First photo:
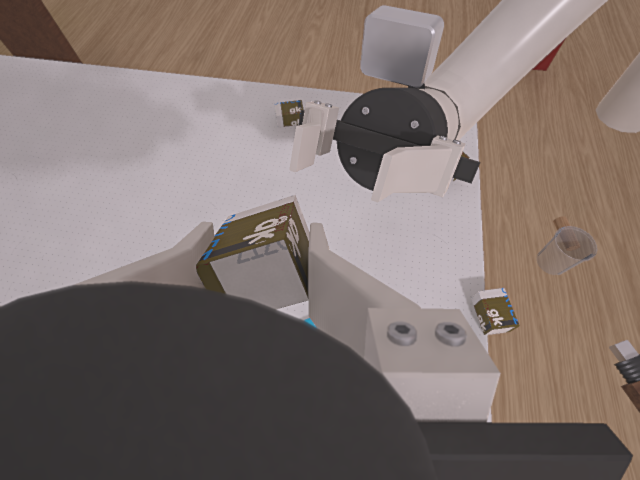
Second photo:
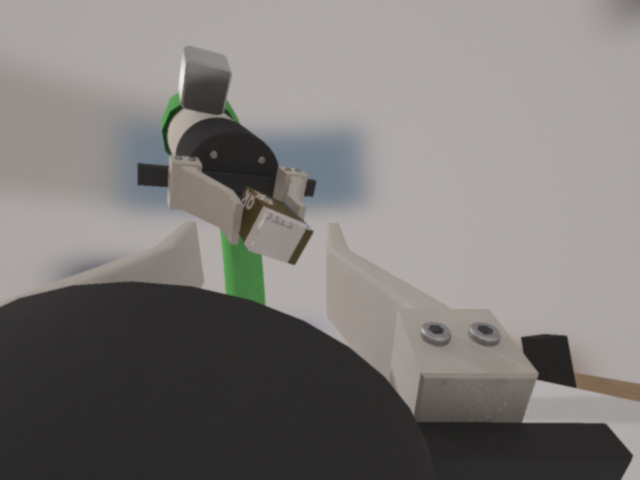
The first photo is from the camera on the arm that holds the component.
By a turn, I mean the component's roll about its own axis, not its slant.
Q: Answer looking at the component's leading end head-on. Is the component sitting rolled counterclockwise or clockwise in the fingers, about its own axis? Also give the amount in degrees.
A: Clockwise, 19°
